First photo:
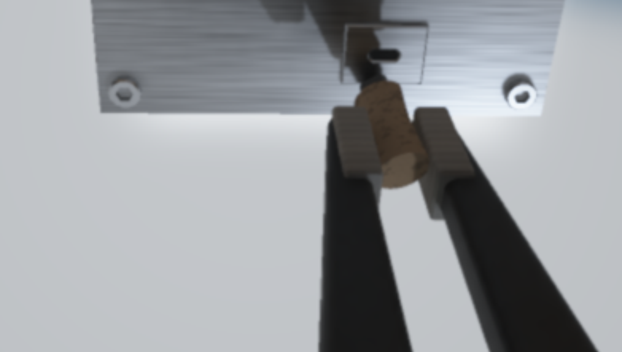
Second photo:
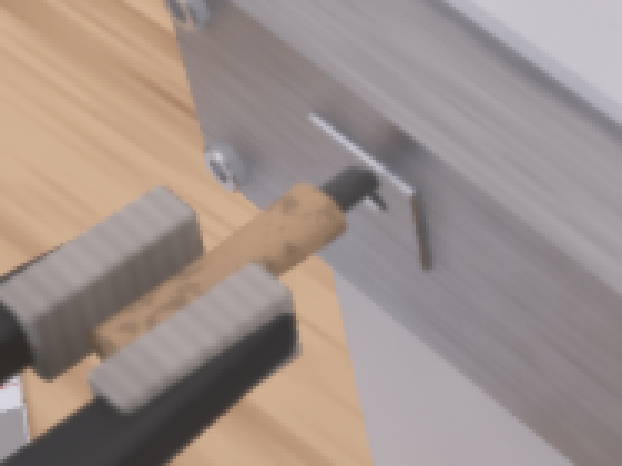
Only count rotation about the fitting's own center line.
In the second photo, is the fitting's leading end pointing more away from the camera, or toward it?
Away
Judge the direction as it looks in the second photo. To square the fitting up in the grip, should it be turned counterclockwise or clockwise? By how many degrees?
29° clockwise
